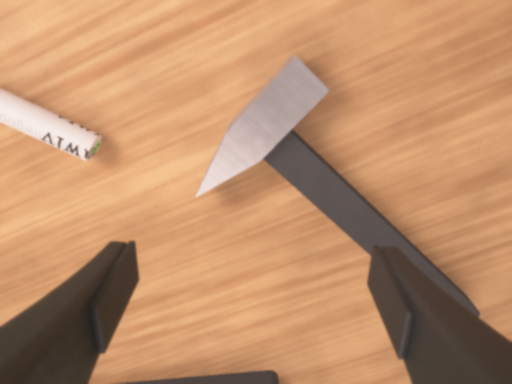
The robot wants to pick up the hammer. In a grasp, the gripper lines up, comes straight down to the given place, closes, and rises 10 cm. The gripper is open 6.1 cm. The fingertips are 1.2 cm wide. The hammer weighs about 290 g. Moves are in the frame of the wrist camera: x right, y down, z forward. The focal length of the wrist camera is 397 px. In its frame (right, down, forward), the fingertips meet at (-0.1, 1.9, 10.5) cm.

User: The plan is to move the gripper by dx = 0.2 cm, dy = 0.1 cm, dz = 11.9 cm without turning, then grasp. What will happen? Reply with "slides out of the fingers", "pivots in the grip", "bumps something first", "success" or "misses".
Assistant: misses

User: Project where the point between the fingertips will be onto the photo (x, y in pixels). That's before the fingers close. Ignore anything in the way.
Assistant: (257, 226)

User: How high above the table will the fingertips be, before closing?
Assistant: 1.4 cm

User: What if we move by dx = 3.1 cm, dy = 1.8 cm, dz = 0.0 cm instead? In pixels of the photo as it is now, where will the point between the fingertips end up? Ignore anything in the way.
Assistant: (372, 329)

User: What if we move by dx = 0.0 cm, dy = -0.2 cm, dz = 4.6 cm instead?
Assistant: (254, 236)
